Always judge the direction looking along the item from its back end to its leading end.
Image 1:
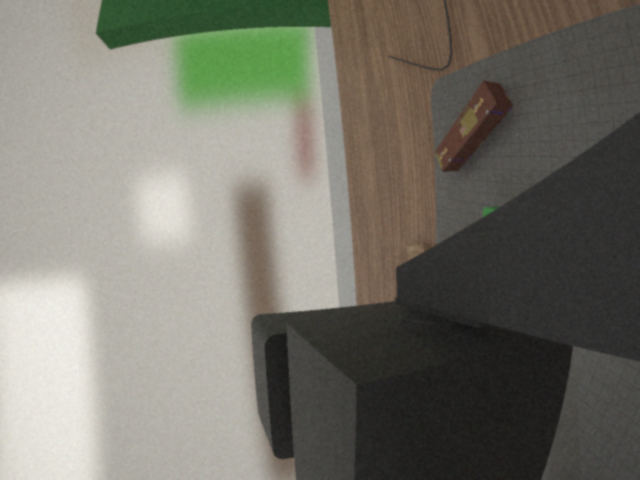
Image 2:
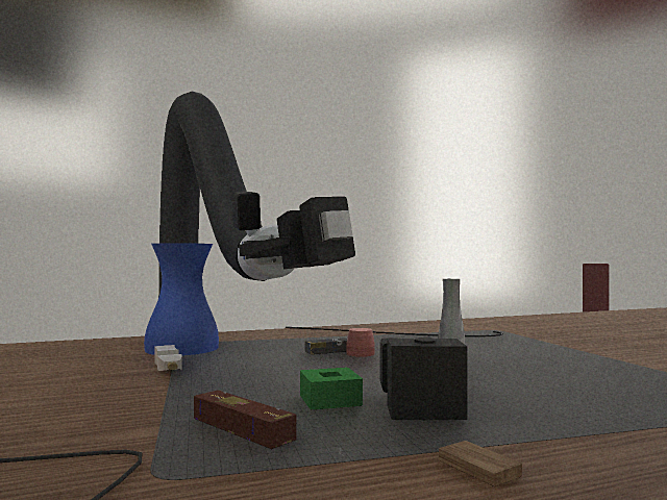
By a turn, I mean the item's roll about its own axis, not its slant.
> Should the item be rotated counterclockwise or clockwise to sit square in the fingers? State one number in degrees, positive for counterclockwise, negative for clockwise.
0
